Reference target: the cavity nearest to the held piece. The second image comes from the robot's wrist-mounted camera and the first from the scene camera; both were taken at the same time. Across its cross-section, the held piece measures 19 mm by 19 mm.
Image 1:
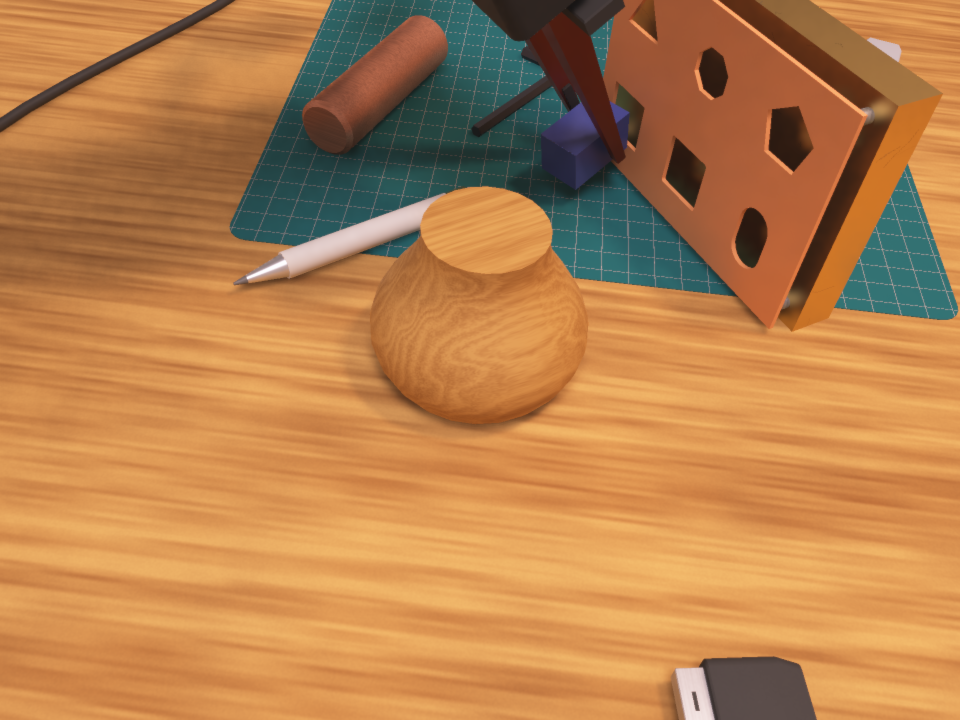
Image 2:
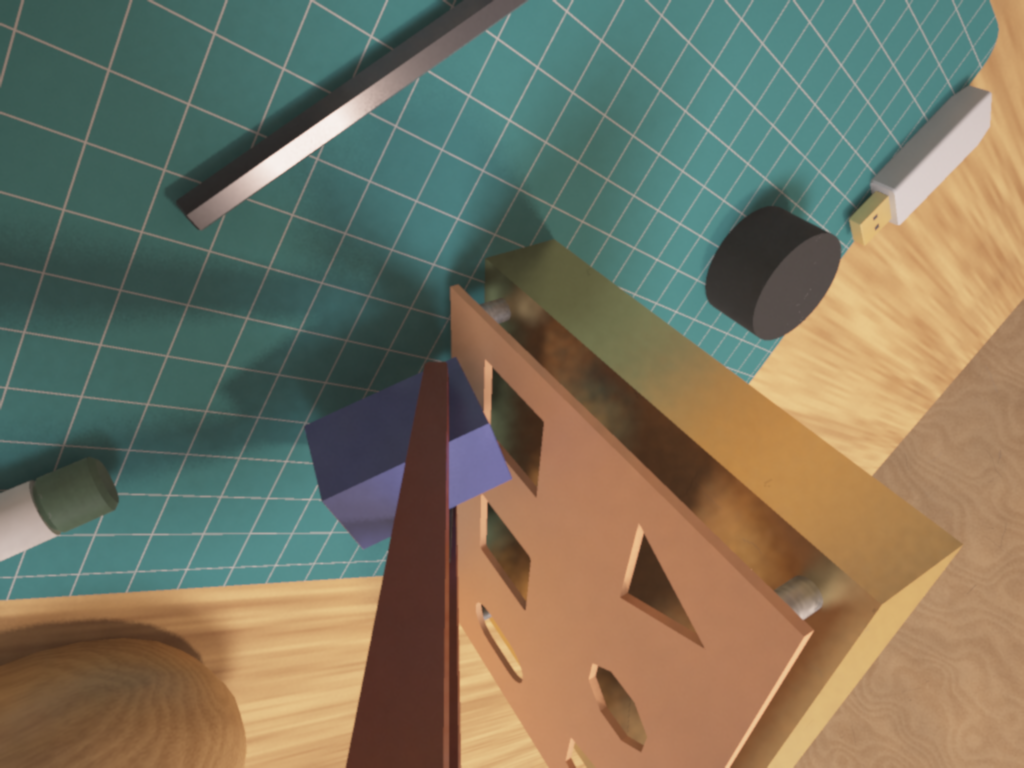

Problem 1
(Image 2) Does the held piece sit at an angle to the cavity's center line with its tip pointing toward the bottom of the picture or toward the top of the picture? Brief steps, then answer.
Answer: Tip at (484, 417)
30 mm back along its center line: (344, 483)
If it were straight, that would be at (340, 474)
The difference has a component of 9.0 px toward the bottom of the picture
At about 5.35 px/mm, that's 9.0 / 5.35 = 1.7 mm
Its rear end leans asin(1.7 / 30) = 3° that way, so its tip points toward the top of the picture
Answer: Up
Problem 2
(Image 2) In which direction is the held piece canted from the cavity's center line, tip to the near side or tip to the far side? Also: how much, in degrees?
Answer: Near side, 21°
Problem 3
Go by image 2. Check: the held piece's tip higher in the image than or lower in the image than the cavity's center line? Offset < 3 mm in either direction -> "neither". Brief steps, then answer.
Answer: Tip at (484, 417), cavity at (510, 428)
Gap along the axis ≈ 4.7 mm
Pushed straight in, it lands at (504, 409)
Its miss has a component of 19.5 px toward the top of the picture
Scale that way ≈ 4.97 px/mm
Offset = 19.5 / 4.97 = 3.9 mm
Answer: Higher
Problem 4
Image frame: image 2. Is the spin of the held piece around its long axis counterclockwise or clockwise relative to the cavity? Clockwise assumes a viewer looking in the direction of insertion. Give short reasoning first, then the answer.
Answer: Across its tip, its midline runs from (469, 386) to (501, 452)
Matched to the cavity, that would run from (469, 387) to (501, 451)
So it's rolled about 2° clockwise
Answer: Clockwise
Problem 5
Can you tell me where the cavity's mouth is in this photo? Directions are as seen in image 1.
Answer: (625, 116)
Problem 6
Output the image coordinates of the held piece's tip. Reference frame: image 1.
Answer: (610, 119)
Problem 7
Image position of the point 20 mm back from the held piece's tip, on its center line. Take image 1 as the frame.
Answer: (578, 145)
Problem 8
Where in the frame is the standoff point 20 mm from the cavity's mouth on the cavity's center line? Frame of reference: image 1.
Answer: (584, 127)
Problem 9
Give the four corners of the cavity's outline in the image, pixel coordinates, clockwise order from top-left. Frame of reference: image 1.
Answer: (616, 80), (644, 107), (634, 152), (607, 124)
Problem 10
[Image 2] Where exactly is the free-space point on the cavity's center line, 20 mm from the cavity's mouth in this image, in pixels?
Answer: (421, 465)
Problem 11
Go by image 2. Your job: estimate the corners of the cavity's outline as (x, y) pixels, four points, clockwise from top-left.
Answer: (484, 358), (544, 421), (536, 498), (483, 434)
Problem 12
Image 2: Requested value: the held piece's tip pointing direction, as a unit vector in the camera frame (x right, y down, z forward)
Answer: [0.90, -0.42, 0.08]
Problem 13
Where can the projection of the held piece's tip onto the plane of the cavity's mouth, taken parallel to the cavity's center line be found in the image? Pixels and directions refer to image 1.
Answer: (620, 117)
